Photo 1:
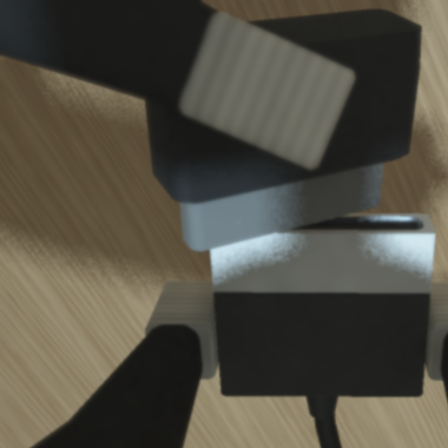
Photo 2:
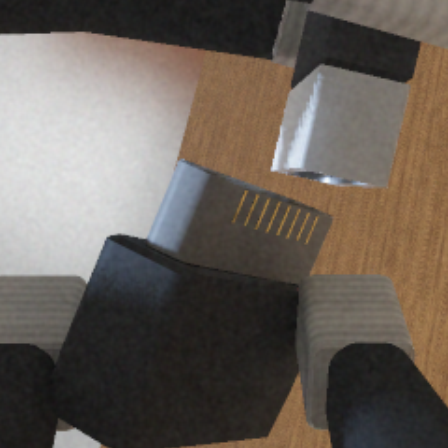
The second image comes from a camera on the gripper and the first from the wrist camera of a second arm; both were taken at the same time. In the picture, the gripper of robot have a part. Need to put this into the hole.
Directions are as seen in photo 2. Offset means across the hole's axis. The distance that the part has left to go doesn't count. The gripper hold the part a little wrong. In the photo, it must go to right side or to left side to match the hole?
Right side
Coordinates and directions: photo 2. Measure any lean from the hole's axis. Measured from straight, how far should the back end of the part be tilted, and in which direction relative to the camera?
2°, toward the camera
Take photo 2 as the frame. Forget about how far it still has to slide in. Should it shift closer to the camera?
No
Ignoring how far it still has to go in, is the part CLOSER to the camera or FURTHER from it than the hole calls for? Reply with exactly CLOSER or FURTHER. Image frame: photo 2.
CLOSER
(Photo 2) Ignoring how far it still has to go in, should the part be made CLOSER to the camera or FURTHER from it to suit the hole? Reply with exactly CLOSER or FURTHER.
FURTHER
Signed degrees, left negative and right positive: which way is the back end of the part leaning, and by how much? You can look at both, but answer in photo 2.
-10°
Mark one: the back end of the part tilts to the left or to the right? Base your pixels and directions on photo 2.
left
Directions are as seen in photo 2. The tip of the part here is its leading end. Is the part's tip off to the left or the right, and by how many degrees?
The right, 10°
